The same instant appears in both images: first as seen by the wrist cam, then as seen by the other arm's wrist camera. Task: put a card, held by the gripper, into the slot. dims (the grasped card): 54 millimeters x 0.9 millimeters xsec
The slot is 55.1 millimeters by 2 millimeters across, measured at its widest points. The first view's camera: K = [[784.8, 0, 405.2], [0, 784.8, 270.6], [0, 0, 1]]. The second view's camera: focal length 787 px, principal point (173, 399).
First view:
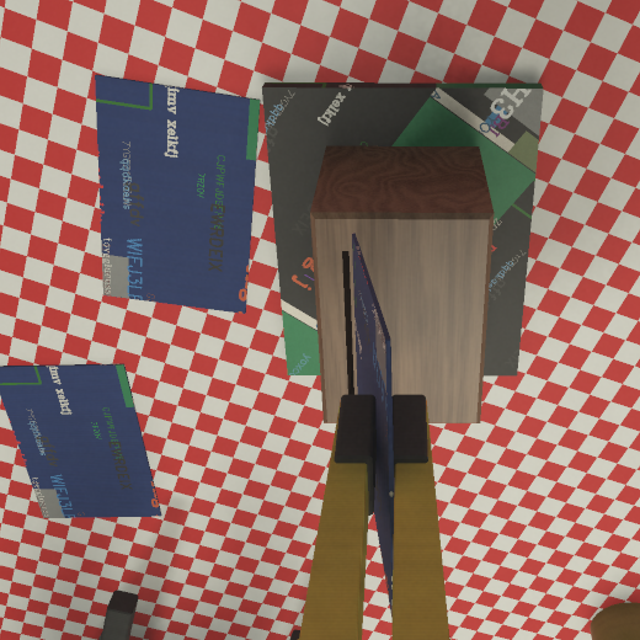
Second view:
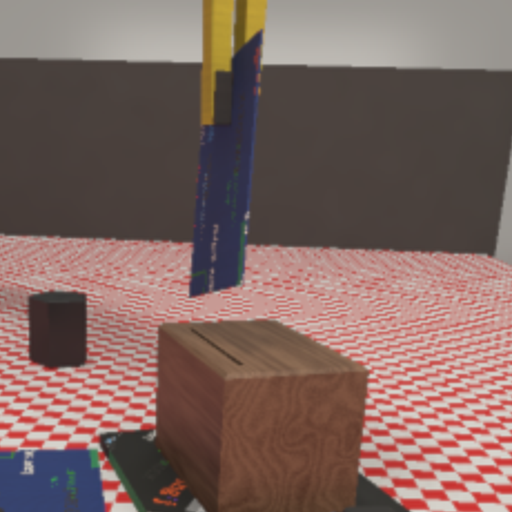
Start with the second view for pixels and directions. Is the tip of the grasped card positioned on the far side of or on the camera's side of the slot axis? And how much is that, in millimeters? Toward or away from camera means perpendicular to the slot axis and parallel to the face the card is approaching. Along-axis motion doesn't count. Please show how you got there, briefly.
The second view: tip at (213, 292), slot at (213, 345)
The first view: tip at (356, 328), slot at (348, 331)
Let g be the gap along the axis, d the offset away from the second view's camera, and s the offset to the right in the second view
s ≈ -0.9 mm
In the second view it looks 19.5 mm out along the axis: 0.97 g + 0.24 d = 19.5
In the first view it looks -1.0 mm out along the axis: 0.57 g - 0.8 d + 0.19 s = -1.0
Solving: g = 16.9 mm, d = 13.1 mm
So: 13.1 mm to the far side
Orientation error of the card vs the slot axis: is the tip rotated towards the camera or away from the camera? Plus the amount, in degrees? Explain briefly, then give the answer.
If it were straight, the card would be seen about 80° from end-on
It's seen about 97° from end-on
Its rear end leans 97 - 80 = 17° away from the camera, so its tip points towards the camera
So: 17° towards
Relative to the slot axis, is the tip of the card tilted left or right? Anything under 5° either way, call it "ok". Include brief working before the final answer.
Tip at (213, 292)
50 mm back along its center line: (224, 156)
If it were straight, that would be at (220, 150)
The difference has a component of 4.2 px right
At about 2.79 px/mm, that's 4.2 / 2.79 = 1.5 mm
Its rear end leans asin(1.5 / 50) = 2° that way, so its tip points left
So: ok
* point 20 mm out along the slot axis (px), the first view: (344, 371)
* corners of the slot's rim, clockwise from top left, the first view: (342, 252), (349, 252), (354, 401), (348, 401)
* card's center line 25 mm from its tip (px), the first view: (363, 360)
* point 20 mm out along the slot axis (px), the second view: (216, 289)
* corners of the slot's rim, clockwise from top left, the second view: (187, 328), (192, 328), (244, 364), (238, 365)
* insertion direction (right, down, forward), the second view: [-0.03, 0.95, 0.31]
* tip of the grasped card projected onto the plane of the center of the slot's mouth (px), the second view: (211, 336)
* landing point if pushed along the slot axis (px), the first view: (359, 296)
